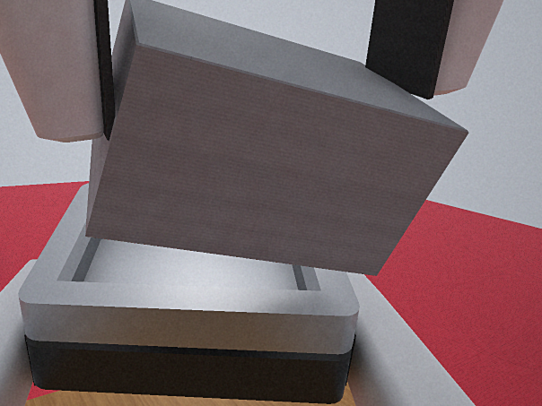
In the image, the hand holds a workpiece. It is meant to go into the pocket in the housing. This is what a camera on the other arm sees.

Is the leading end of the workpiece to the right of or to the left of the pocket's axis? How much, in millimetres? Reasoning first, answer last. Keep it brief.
Leading end at x=222, y=199, pocket at x=191, y=233
Gap along the axis ≈ 20.1 mm
Pushed straight in, it lands at x=219, y=291
Its miss has a component of 28.3 px right
Scale that way ≈ 4.77 px/mm
Offset = 28.3 / 4.77 = 5.9 mm
So: 5.9 mm right

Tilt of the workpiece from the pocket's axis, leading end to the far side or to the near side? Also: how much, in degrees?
2° to the far side

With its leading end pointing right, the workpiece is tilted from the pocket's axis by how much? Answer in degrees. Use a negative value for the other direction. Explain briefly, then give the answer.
Leading end at x=222, y=199
20 mm back along its center line: x=265, y=95
If it were straight, that would be at x=225, y=87
The difference has a component of 39.3 px right
At about 6.47 px/mm, that's 39.3 / 6.47 = 6.1 mm
Its tail end leans asin(6.1 / 20) = 18° that way, so its leading end points left
So: -18

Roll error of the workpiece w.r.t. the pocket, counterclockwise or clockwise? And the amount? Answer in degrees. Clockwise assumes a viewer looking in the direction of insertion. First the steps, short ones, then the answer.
Across its leading end, its midline runs from x=89, y=176 to x=334, y=218
Matched to the pocket, that would run from x=94, y=159 to x=344, y=236
So it's rolled about 13° counterclockwise
So: 13° counterclockwise

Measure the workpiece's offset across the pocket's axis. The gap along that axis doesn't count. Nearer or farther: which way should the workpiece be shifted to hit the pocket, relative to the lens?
Farther

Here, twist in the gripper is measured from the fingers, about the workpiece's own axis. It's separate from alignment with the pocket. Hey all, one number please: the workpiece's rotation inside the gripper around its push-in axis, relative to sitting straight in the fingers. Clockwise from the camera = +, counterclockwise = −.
11°

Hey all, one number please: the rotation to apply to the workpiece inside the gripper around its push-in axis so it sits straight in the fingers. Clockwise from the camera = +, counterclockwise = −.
-11°

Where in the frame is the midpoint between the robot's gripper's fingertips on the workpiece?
x=266, y=102

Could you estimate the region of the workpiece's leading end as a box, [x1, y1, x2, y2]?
[84, 133, 376, 277]

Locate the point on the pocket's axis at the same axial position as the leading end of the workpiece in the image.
x=191, y=154
